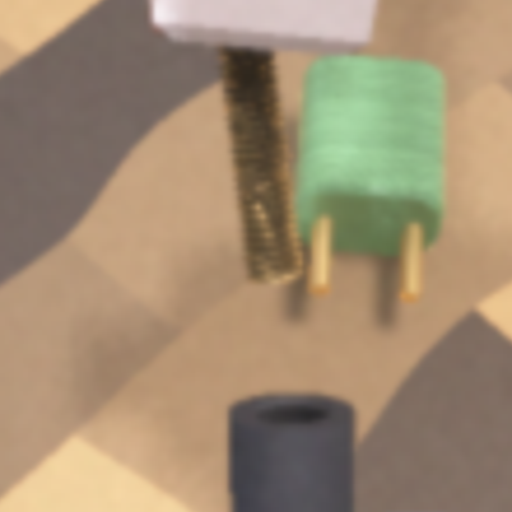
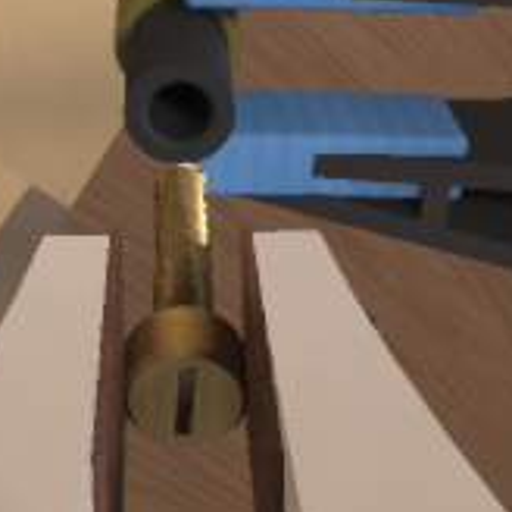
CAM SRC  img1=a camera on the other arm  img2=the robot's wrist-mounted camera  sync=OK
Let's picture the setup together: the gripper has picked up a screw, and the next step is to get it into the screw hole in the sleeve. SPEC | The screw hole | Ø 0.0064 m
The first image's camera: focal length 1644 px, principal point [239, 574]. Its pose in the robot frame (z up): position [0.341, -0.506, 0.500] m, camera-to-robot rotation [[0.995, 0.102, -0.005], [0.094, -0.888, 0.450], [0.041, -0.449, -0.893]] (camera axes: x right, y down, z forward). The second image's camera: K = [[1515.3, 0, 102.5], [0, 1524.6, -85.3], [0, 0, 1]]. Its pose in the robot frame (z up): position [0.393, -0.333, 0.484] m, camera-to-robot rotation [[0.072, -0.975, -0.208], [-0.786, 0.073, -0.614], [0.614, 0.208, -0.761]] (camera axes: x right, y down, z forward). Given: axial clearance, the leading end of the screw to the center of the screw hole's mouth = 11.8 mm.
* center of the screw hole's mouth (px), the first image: [291, 410]
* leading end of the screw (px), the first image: [274, 276]
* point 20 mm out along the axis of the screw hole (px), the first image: [290, 176]
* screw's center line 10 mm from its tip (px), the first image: [259, 155]
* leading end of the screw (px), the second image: [181, 184]
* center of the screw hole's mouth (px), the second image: [179, 114]
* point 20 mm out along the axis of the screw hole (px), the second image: [181, 215]
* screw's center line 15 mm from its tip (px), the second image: [183, 290]
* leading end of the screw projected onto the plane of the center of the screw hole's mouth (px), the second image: [180, 126]
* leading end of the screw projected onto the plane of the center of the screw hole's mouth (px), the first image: [275, 411]
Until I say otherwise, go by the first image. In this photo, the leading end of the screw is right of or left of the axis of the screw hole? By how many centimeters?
0.13 cm left
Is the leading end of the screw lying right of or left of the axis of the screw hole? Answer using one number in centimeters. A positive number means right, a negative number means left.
-0.13
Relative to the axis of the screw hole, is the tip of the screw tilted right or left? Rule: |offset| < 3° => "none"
right
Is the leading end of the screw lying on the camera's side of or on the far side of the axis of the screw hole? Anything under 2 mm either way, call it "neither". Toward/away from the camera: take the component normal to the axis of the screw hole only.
neither
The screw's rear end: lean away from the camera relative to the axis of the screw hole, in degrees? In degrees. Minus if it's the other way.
-0.4
